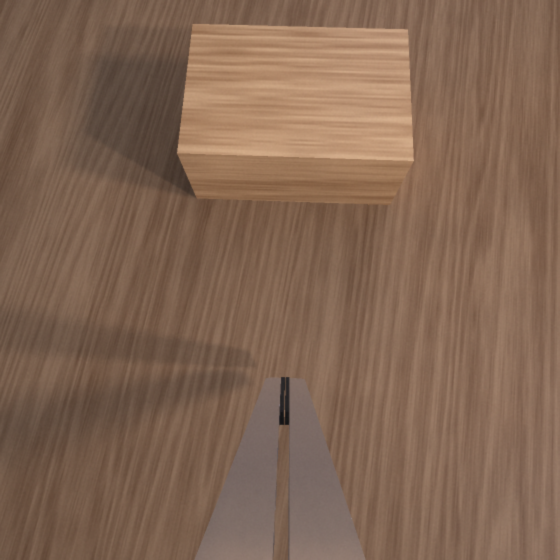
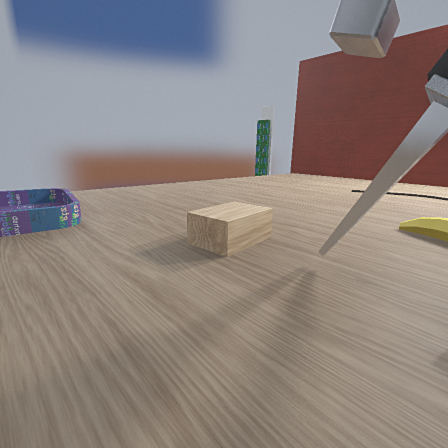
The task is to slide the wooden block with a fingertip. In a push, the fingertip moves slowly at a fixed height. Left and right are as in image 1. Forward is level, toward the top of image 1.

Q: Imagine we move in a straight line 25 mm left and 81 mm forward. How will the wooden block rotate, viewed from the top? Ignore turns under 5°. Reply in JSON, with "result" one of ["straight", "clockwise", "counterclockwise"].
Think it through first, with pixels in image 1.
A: The push goes from (285, 383) to (218, 161).
In image 1, it goes mostly up.
The center of mass is at (296, 118). Projected to the push's height, it's at (295, 126).
The push's line passes left of the center of mass.
Pushing up, left of the center of mass, turns it clockwise.
Answer: {"result": "clockwise"}
